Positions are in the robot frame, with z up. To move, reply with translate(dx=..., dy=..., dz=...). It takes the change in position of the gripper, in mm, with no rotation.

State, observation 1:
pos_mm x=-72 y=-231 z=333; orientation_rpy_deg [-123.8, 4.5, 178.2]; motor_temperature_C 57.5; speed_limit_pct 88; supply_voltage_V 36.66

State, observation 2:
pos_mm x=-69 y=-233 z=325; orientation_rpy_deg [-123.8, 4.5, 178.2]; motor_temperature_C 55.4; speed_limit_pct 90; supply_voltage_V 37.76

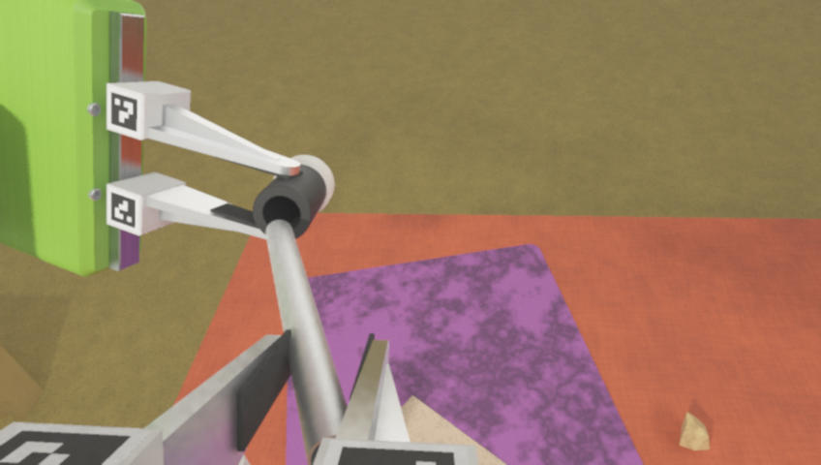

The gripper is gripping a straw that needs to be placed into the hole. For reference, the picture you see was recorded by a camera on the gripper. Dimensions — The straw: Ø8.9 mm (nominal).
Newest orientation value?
[-123.8, 4.5, 178.2]
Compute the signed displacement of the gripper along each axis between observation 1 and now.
x=3 y=-2 z=-8
